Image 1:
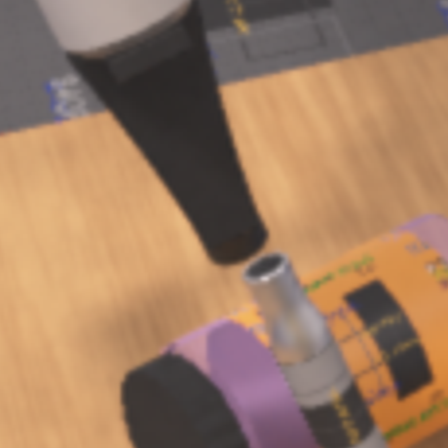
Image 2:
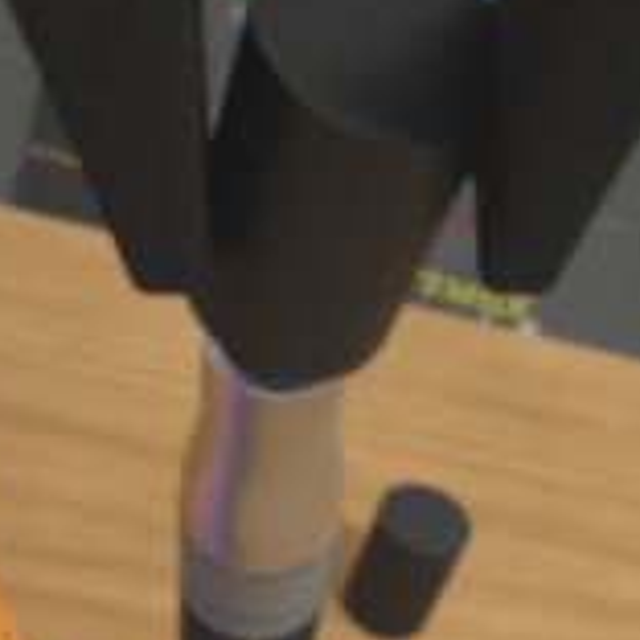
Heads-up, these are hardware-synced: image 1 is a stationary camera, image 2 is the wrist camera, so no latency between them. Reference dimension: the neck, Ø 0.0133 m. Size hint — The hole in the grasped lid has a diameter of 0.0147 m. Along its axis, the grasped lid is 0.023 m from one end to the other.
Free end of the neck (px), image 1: (264, 266)
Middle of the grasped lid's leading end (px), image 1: (238, 244)
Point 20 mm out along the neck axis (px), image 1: (234, 204)
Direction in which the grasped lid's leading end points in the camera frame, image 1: [0.30, 0.76, 0.58]
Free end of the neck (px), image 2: (278, 329)
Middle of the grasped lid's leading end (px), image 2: (288, 288)
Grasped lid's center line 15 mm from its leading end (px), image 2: (346, 136)
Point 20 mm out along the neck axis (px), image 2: (298, 138)
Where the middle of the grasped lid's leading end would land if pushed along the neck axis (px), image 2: (279, 367)
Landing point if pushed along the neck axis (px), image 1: (252, 273)
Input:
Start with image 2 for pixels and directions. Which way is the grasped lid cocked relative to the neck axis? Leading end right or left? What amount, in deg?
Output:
11 degrees left
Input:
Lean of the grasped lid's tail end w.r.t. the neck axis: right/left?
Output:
Right
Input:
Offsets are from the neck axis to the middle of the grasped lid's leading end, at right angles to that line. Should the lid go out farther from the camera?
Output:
Yes
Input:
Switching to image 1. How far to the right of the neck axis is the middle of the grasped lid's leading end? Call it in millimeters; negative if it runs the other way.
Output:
-3.8
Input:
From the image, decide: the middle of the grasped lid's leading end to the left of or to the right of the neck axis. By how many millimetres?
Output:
3.8 mm left
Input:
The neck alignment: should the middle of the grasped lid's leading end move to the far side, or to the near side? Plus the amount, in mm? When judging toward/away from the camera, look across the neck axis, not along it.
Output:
0.2 mm to the far side
